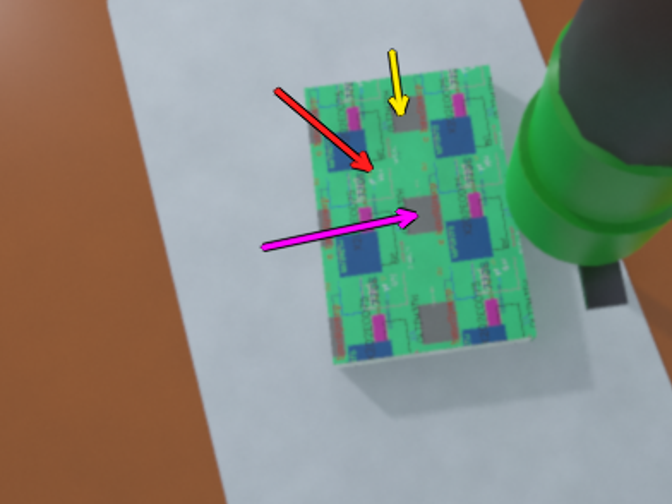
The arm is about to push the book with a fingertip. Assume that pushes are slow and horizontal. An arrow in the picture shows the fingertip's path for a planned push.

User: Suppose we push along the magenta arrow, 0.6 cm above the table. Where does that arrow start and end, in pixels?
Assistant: From [264, 247] to [413, 215]

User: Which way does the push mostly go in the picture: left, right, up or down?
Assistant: right

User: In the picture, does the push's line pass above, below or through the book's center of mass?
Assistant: Through it

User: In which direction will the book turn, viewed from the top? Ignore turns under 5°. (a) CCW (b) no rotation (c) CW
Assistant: b
